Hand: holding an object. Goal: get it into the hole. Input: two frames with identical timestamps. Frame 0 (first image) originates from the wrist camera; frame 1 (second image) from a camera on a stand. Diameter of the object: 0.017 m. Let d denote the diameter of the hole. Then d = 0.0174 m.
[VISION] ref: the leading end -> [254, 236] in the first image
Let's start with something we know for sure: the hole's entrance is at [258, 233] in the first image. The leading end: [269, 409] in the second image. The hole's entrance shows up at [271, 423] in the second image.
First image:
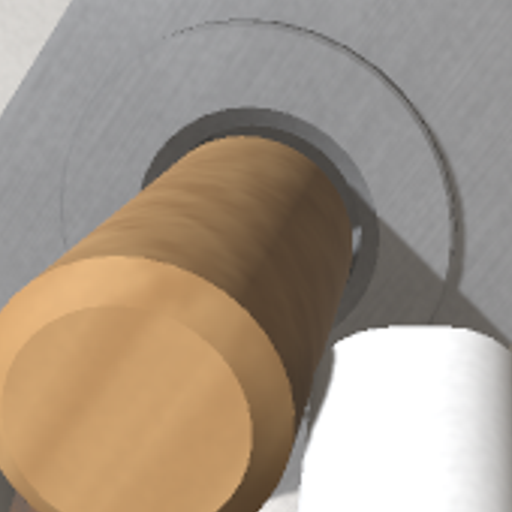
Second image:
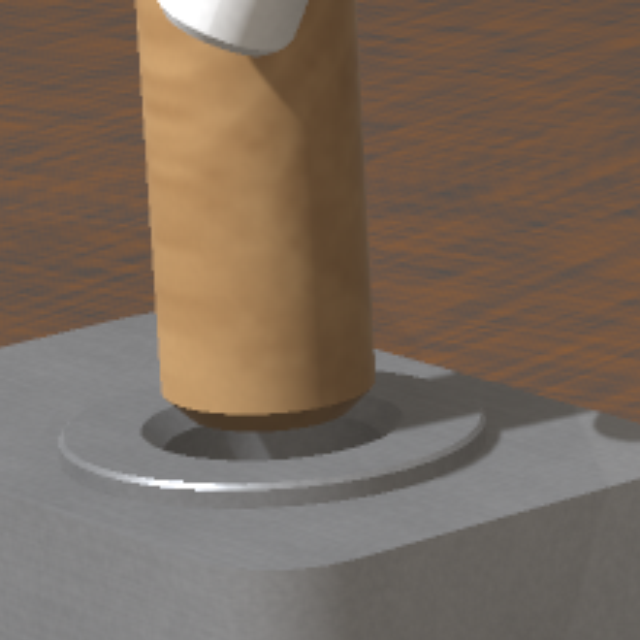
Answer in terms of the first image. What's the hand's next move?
It's lined up and straight, so slide it straight in.
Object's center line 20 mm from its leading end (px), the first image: [212, 299]
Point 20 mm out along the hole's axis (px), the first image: [217, 295]
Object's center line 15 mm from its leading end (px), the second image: [259, 224]
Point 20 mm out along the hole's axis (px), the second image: [257, 176]
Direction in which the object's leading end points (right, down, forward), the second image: [0.05, 0.94, 0.32]
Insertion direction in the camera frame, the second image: [0.05, 0.94, 0.32]
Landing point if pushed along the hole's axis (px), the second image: [270, 423]
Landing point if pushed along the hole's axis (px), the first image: [257, 233]
